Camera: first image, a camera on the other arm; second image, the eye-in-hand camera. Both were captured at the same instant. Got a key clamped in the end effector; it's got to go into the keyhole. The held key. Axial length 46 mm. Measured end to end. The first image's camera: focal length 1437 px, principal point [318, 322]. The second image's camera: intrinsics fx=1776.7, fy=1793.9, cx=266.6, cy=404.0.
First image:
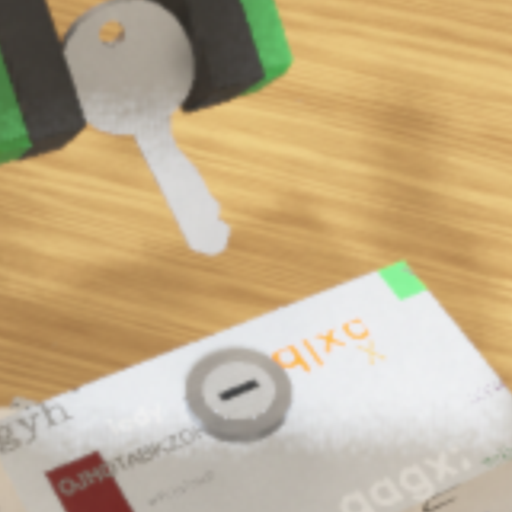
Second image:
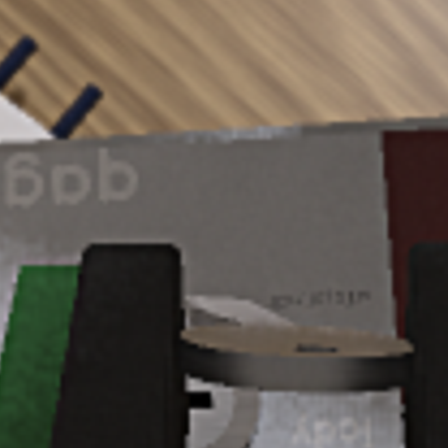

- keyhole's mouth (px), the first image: [238, 390]
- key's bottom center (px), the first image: [217, 249]
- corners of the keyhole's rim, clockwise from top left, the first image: [217, 393], [254, 378], [260, 386], [222, 402]
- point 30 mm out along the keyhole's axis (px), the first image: [243, 285]
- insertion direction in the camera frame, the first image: [-0.07, 0.65, 0.76]
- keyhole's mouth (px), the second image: [181, 401]
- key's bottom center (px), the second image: [207, 306]
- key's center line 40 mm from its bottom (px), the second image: [308, 363]
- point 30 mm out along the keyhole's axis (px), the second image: [164, 341]
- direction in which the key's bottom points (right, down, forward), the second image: [-0.25, -0.17, 0.95]
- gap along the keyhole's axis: 42.2 mm
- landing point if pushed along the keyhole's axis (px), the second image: [223, 396]
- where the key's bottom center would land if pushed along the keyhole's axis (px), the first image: [214, 401]
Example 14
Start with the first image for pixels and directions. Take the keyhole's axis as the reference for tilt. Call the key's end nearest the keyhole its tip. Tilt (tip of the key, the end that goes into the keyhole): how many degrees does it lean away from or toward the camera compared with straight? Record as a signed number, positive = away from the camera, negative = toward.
-14.3°
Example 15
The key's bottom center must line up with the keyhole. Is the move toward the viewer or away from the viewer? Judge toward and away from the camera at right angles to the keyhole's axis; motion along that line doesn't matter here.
away
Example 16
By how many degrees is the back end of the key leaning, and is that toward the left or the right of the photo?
23.8°, toward the left.
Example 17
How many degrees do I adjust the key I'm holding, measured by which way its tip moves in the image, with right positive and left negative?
-23.8°
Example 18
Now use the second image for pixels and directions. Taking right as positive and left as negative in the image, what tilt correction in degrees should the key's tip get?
15.3°
